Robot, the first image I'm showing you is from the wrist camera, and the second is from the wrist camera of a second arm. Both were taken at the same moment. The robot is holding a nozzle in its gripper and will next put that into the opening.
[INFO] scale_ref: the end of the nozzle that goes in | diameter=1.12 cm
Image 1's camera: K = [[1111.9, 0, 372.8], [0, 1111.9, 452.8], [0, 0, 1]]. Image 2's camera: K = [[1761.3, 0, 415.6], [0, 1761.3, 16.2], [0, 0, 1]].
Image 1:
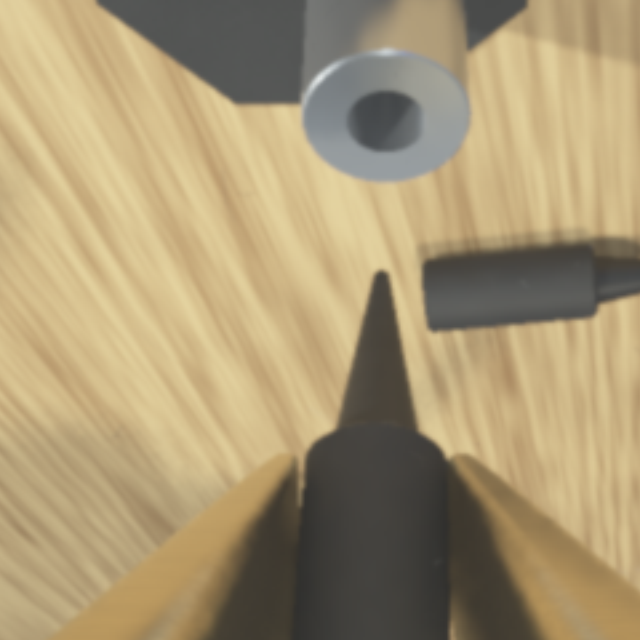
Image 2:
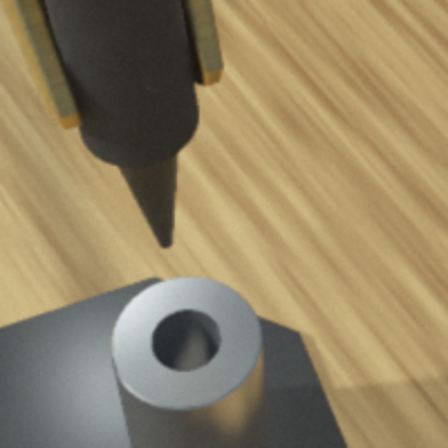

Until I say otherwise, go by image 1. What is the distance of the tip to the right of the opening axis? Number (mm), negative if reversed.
-0.8

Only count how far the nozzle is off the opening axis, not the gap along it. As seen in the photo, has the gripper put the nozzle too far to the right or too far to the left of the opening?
It has put it too far to the left.

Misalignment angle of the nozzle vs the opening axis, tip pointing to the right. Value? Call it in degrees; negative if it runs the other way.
1

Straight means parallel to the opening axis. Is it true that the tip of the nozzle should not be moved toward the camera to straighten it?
No

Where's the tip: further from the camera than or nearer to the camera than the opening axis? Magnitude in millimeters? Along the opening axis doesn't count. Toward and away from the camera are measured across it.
Nearer, 0.4 mm
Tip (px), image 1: [381, 275]
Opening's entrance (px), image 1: [386, 122]
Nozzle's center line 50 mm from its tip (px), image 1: [371, 619]
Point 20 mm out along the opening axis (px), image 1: [386, 224]
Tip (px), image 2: [166, 242]
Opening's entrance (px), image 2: [186, 340]
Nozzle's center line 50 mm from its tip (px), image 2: [119, 25]
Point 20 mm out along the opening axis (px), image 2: [176, 276]
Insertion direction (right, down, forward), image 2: [-0.03, 0.64, 0.77]
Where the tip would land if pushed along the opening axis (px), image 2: [180, 339]
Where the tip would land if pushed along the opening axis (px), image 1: [380, 120]

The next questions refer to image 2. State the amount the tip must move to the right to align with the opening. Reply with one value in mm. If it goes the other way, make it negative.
0.8

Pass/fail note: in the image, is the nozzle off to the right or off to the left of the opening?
Off to the left

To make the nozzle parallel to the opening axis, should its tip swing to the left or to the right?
Left

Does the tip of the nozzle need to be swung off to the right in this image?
No.

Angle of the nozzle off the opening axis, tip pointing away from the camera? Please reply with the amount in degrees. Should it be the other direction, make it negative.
-2

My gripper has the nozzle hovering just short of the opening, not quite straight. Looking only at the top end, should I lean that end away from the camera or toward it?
Toward the camera.
